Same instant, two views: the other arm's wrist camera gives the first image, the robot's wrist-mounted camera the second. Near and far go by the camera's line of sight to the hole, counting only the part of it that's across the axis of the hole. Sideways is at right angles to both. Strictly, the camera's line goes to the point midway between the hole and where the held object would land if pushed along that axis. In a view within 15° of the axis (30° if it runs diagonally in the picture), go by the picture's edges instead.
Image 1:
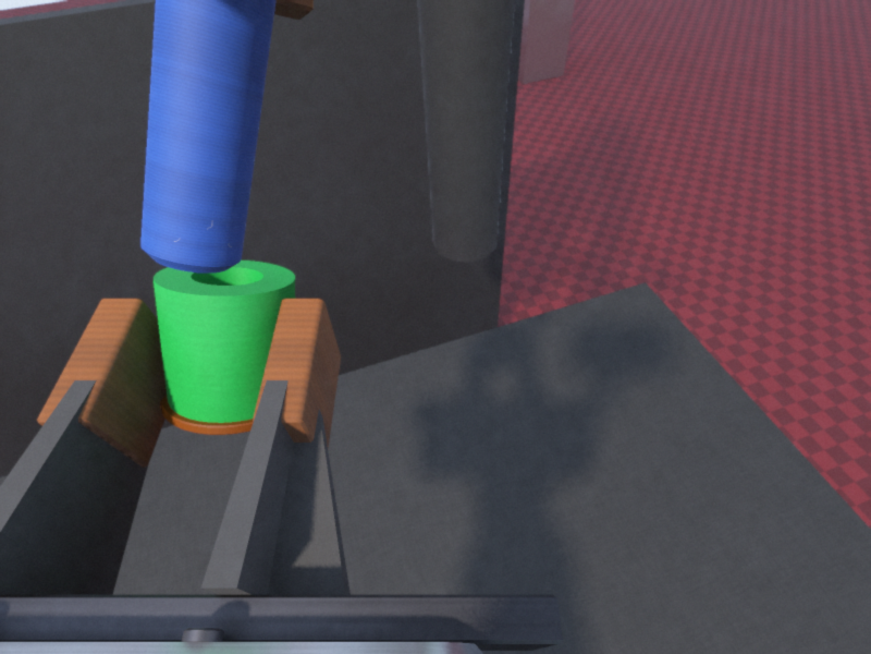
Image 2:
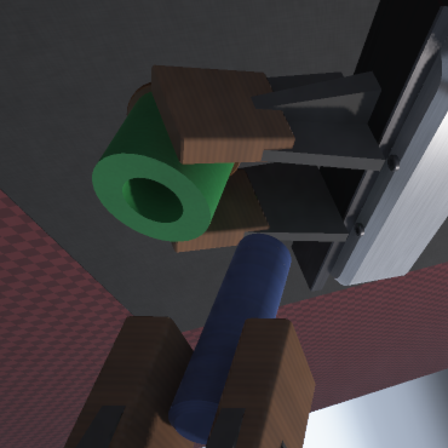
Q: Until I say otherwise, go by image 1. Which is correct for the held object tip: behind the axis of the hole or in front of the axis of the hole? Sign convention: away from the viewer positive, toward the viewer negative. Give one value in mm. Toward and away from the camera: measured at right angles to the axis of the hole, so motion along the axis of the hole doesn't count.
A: -30
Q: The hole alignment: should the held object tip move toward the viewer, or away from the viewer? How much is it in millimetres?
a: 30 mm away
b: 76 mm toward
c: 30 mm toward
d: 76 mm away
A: a
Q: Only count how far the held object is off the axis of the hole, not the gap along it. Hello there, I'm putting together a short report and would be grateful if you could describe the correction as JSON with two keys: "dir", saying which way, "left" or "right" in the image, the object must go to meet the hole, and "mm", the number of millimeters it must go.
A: {"dir": "right", "mm": 6}
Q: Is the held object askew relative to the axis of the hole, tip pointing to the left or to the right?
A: Left
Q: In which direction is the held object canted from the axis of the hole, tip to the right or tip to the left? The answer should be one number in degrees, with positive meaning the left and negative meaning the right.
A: 9.2
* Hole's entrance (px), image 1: (228, 275)
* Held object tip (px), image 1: (192, 261)
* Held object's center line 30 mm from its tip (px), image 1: (213, 44)
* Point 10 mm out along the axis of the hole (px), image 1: (225, 230)
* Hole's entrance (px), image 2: (153, 201)
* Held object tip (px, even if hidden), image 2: (265, 252)
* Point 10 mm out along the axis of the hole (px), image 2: (140, 227)
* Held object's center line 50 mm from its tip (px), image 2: (214, 401)
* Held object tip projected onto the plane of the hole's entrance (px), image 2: (274, 223)
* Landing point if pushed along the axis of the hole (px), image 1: (198, 328)
